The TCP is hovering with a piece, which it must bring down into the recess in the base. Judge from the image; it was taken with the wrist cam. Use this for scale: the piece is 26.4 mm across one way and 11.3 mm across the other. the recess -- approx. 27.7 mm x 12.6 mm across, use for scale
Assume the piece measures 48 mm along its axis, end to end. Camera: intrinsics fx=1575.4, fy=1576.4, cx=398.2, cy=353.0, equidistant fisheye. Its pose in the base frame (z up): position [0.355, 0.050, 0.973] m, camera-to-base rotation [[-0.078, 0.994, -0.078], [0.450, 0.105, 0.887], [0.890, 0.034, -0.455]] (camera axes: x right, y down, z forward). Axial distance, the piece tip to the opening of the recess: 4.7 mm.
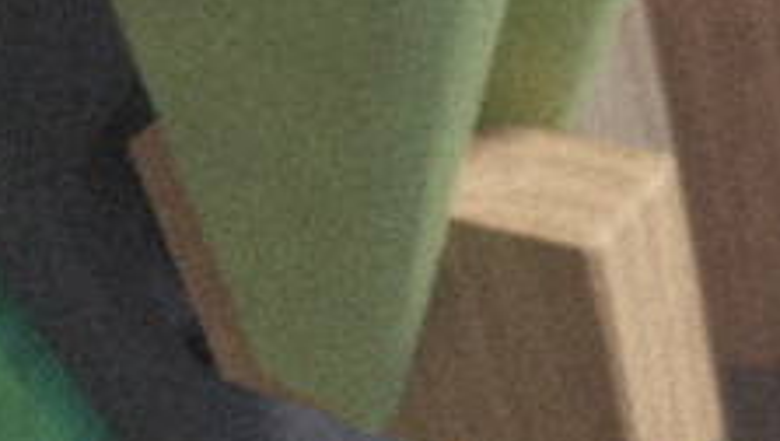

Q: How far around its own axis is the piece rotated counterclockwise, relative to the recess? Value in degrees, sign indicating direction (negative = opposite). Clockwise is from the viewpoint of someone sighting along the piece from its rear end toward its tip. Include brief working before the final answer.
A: Across its tip, its midline runs from (178, 261) to (250, 199)
Matched to the recess, that would run from (181, 267) to (247, 192)
So it's rolled about 9° clockwise
Answer: -9
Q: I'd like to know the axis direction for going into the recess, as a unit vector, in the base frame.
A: [0.00, 0.00, -1.00]
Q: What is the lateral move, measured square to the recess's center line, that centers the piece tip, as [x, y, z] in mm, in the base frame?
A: [0.2, 0.0, 0.0]
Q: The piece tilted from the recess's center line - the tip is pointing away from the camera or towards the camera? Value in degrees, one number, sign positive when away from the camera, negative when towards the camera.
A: 12
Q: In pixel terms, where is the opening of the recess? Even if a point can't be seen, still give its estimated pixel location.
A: (172, 231)
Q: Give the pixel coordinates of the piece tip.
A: (214, 229)
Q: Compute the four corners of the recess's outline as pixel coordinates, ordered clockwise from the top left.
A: (137, 74), (255, 283), (206, 379), (75, 171)
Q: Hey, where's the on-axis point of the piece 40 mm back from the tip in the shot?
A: (578, 327)
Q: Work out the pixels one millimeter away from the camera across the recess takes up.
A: 6.2
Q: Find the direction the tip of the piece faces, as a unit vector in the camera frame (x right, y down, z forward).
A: [-0.76, -0.23, 0.61]
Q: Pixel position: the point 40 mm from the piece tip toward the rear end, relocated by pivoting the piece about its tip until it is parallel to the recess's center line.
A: (634, 228)
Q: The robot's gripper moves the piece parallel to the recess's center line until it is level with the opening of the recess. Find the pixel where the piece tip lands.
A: (172, 230)
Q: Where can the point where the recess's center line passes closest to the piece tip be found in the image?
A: (214, 231)
